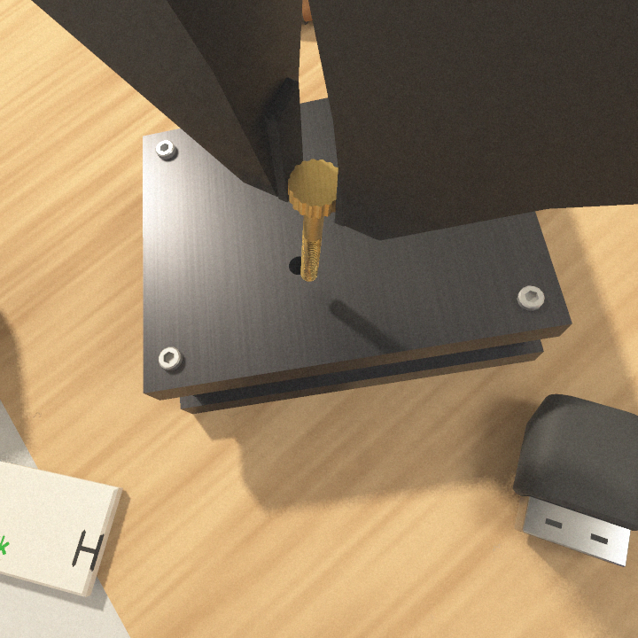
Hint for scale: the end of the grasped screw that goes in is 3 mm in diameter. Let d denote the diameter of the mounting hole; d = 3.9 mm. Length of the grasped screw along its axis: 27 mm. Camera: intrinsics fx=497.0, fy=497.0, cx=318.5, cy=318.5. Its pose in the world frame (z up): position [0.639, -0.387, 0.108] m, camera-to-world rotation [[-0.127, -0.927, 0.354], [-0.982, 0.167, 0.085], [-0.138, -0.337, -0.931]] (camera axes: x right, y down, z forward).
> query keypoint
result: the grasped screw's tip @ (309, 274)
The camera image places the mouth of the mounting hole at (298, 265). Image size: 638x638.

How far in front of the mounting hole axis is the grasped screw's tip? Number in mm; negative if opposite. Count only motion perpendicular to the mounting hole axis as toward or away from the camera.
5

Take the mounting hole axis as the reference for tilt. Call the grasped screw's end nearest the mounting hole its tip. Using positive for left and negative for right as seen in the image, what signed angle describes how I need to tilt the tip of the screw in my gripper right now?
-11°

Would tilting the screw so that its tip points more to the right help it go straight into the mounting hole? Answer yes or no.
yes

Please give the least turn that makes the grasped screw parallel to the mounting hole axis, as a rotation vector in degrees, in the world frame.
[-11, 1, 0]

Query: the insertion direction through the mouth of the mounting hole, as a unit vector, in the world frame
[0.00, 0.00, -1.00]

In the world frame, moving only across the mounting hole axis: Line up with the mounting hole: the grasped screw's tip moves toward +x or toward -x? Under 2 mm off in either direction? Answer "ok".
+x

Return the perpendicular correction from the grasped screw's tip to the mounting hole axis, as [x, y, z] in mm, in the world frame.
[4.7, 2.2, 0.0]

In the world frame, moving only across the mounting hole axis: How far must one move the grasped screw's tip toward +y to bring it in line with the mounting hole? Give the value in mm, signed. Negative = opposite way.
2
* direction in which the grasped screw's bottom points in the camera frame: [-0.05, 0.35, 0.94]
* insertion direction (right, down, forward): [0.14, 0.34, 0.93]
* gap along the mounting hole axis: 5 mm
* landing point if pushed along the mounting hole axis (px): (313, 286)
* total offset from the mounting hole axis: 5 mm
